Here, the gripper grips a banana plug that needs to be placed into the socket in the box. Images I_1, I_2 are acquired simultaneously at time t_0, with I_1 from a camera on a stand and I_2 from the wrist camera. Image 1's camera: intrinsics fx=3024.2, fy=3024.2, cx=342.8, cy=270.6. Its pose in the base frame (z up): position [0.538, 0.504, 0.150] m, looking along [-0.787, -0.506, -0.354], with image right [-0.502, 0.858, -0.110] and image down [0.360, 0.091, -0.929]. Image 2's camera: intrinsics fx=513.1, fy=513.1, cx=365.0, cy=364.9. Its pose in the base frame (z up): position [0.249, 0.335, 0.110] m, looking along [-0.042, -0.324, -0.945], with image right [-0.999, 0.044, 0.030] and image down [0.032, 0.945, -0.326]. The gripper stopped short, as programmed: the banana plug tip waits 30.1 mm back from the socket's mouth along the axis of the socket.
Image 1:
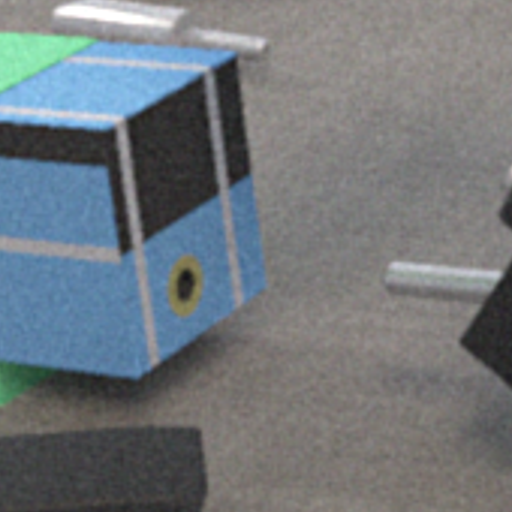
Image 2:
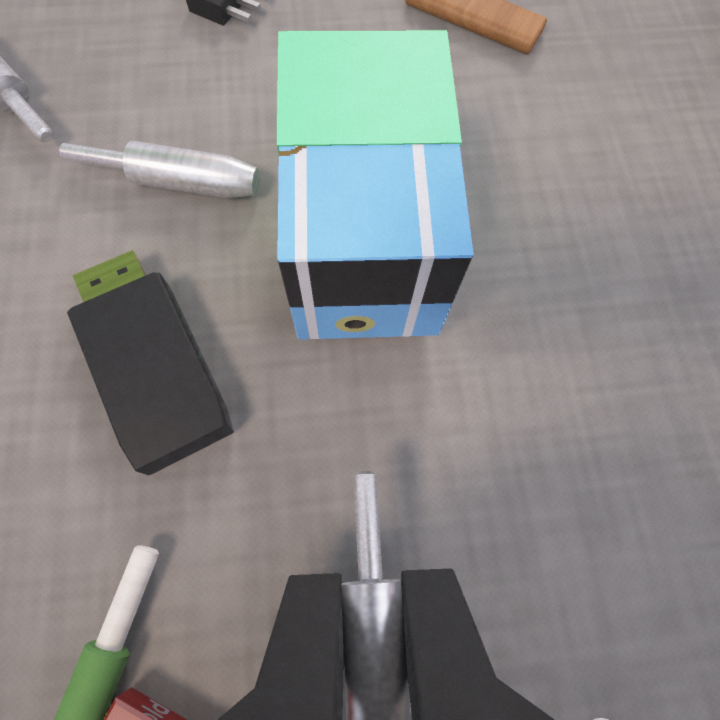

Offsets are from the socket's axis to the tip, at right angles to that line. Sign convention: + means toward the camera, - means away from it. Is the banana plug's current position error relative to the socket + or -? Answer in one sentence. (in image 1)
The error is +.

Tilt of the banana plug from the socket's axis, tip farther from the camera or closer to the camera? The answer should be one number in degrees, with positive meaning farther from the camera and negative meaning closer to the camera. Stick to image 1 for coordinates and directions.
-1

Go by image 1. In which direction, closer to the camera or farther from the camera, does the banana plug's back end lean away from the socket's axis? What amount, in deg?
Farther, 1°

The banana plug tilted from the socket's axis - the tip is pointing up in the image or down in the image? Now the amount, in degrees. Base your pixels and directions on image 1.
Down, 1°

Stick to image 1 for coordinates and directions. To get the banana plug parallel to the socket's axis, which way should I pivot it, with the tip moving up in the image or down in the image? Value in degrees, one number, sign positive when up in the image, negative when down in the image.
1
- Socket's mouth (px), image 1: x=185, y=285
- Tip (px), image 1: x=389, y=278
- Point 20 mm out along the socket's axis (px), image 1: x=319, y=300
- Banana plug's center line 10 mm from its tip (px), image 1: x=462, y=285
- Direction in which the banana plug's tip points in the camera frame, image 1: [-0.86, -0.08, 0.50]
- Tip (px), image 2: x=364, y=472
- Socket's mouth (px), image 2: x=355, y=324
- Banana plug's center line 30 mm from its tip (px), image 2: x=375, y=664
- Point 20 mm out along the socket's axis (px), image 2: x=359, y=420
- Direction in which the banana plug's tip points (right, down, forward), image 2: [-0.06, -0.94, 0.33]
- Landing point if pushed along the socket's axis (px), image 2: x=357, y=316
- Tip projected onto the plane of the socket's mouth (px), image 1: x=183, y=256

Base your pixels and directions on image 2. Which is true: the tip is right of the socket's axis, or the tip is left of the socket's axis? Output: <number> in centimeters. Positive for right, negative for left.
0.1
